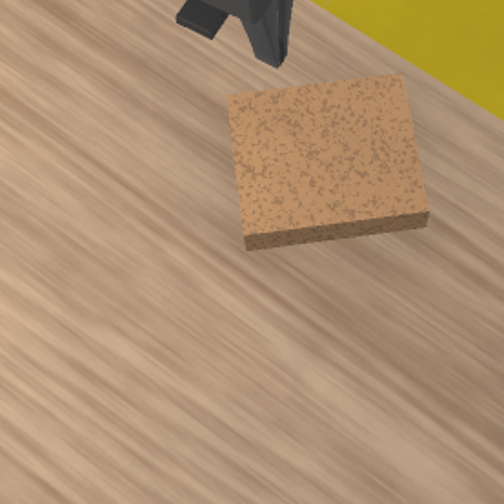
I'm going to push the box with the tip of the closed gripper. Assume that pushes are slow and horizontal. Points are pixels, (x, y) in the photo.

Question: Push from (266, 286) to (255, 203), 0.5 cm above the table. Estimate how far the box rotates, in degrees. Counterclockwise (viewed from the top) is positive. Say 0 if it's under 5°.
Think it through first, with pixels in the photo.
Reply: In the photo, it goes mostly up.
The center of mass is at (325, 160). Projected to the push's height, it's at (325, 165).
The push's line passes left of the center of mass.
Pushing up, left of the center of mass, turns it clockwise.
Answer: -22
